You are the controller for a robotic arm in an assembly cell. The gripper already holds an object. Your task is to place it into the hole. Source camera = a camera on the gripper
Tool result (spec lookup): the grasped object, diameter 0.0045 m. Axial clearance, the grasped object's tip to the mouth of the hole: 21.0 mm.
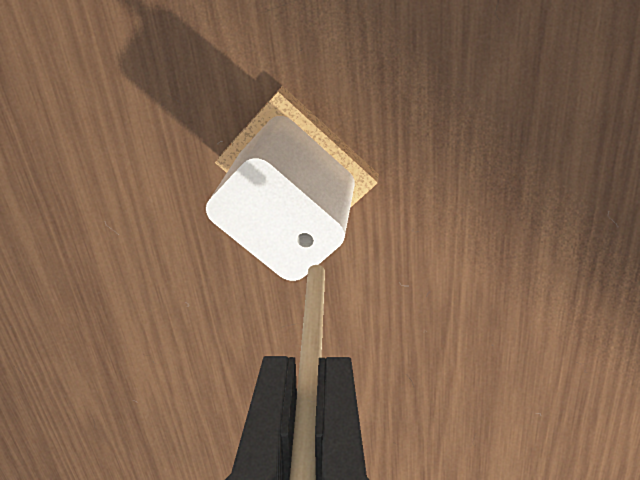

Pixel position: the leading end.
(316, 271)

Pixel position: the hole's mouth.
(305, 240)

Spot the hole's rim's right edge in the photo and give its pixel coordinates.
(313, 242)

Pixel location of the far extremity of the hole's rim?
(303, 247)

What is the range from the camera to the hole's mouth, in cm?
17.0 cm

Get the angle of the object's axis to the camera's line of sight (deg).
34.9 degrees

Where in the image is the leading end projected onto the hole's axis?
(292, 281)

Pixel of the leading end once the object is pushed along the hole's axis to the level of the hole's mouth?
(326, 230)

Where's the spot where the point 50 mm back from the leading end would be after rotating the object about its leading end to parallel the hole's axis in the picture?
(278, 424)

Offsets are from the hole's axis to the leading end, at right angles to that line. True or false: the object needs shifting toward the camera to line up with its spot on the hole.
False

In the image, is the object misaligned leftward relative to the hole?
No

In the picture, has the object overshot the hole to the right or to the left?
It has overshot to the right.

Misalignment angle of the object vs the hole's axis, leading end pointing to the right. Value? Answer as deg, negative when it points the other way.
-5.8
